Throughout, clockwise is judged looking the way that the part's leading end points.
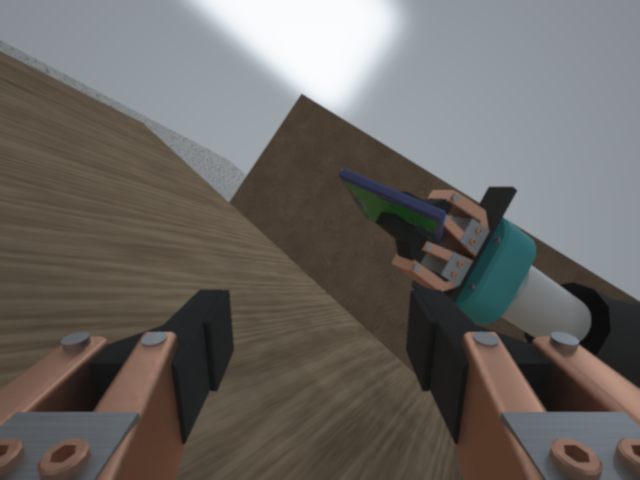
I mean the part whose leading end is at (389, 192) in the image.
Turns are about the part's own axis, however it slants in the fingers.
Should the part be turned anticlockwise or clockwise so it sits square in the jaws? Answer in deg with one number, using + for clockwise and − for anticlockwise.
-2

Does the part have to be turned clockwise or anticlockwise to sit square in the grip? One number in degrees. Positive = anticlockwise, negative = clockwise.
2
